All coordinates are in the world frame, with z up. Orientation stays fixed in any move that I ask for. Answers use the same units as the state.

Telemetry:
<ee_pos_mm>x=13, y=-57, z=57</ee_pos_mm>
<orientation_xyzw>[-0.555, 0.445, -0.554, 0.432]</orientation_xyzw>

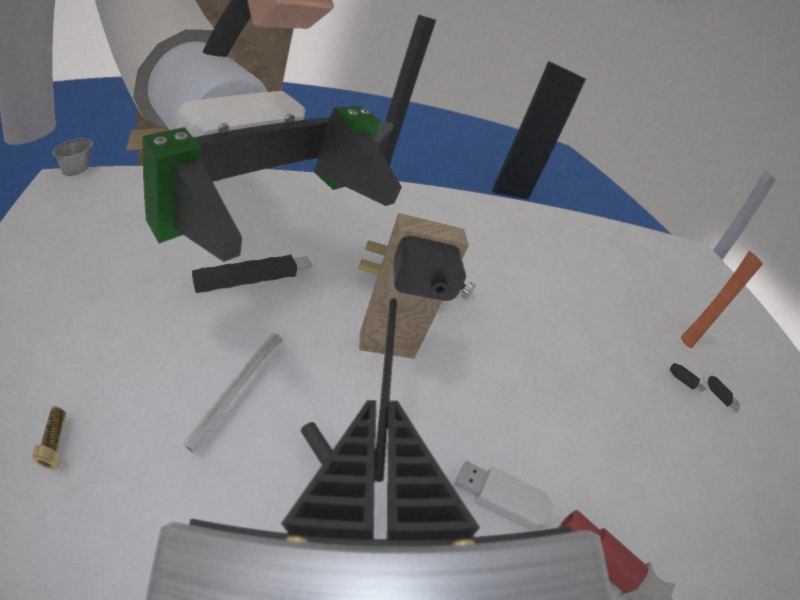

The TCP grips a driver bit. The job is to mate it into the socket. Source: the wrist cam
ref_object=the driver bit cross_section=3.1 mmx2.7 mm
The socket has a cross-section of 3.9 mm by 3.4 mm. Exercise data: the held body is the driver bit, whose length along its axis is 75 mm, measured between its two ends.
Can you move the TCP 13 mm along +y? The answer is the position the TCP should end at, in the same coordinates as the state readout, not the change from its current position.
x=13, y=-44, z=57
